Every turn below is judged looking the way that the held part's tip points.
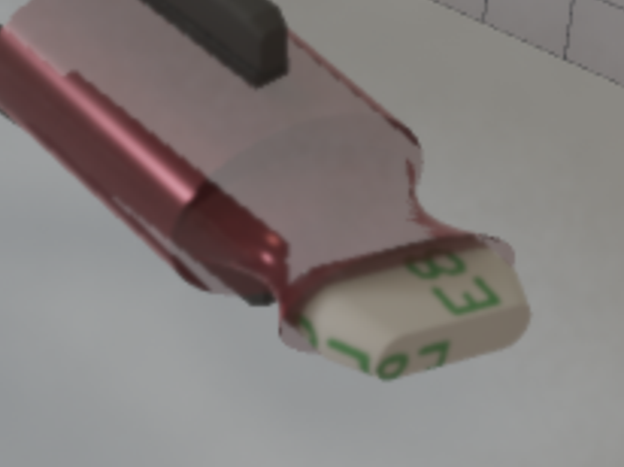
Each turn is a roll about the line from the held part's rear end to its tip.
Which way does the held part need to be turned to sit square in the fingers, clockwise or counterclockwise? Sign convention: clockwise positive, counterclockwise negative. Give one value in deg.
16
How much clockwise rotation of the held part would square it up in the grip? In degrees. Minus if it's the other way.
16
